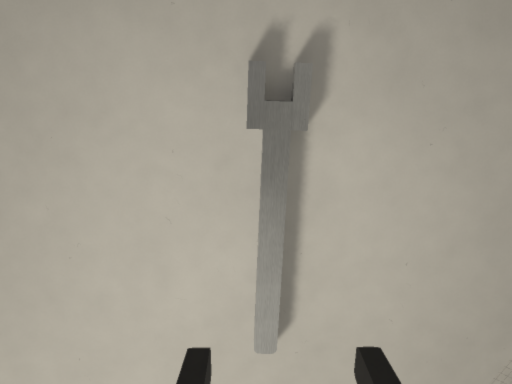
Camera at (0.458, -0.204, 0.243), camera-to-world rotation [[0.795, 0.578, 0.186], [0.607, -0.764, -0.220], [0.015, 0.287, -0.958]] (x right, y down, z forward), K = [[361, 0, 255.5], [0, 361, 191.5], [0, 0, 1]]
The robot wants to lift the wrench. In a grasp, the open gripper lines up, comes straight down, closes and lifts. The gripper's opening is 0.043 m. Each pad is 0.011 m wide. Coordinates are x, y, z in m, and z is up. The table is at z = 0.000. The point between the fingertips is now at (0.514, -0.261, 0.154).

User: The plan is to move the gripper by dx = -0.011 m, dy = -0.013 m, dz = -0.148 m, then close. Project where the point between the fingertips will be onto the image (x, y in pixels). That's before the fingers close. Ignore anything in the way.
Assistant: (241, 207)

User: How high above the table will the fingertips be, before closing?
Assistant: 0.006 m

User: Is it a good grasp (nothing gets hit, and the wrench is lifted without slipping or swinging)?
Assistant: No.

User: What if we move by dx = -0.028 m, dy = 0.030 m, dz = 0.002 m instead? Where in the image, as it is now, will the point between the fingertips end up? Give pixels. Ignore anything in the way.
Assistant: (270, 235)

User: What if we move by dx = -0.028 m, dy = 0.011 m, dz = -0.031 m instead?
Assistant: (234, 236)
